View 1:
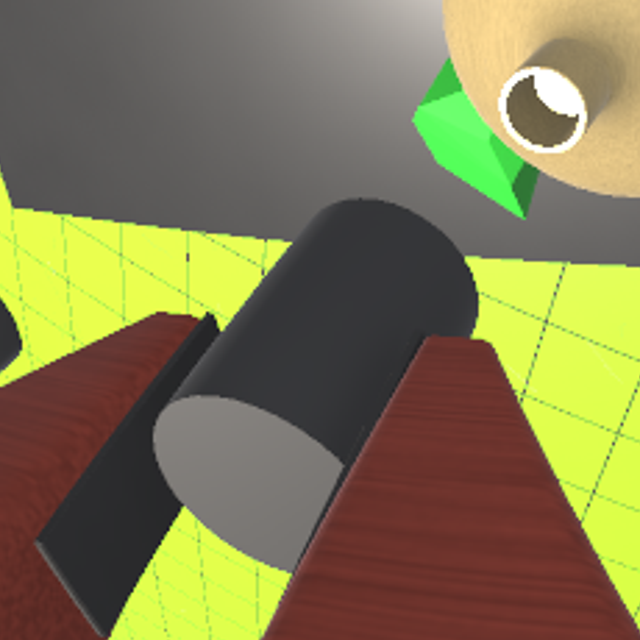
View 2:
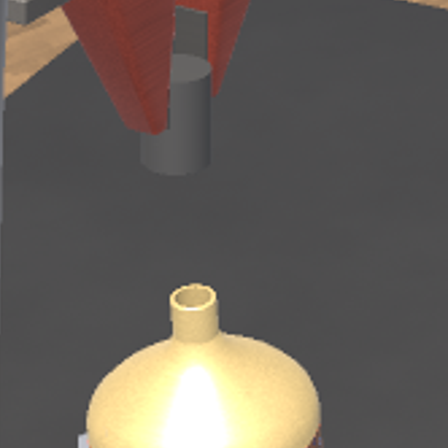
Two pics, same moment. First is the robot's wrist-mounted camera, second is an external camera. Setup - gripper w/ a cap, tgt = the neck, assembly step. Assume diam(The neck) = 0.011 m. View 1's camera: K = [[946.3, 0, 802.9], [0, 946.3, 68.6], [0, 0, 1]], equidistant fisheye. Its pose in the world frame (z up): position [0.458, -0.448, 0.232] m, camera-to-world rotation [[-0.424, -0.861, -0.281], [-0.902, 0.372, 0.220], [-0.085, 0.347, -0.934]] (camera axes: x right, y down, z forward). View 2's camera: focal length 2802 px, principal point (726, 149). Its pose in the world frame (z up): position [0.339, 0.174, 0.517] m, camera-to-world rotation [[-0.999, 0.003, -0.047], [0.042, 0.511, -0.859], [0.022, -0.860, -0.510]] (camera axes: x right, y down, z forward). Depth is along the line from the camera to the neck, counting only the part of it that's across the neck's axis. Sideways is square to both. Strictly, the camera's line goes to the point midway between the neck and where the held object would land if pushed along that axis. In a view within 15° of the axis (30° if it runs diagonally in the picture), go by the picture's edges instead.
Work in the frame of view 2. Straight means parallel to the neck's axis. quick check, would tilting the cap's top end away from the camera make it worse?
yes
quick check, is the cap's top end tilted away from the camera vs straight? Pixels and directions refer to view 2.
yes
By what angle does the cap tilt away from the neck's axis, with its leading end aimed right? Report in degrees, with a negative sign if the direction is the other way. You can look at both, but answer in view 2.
-4
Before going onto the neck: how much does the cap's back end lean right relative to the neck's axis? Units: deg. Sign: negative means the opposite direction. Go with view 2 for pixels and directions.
4
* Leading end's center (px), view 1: (386, 283)
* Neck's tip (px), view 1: (541, 111)
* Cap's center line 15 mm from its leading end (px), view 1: (315, 403)
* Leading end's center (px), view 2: (176, 161)
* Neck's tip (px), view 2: (193, 296)
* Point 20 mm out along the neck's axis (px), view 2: (186, 227)
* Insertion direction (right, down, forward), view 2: [-0.02, 0.86, 0.51]
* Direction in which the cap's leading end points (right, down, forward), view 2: [-0.08, 0.90, 0.43]
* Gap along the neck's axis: 38.2 mm
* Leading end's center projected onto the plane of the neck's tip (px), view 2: (189, 296)
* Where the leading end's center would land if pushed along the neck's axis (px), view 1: (539, 103)
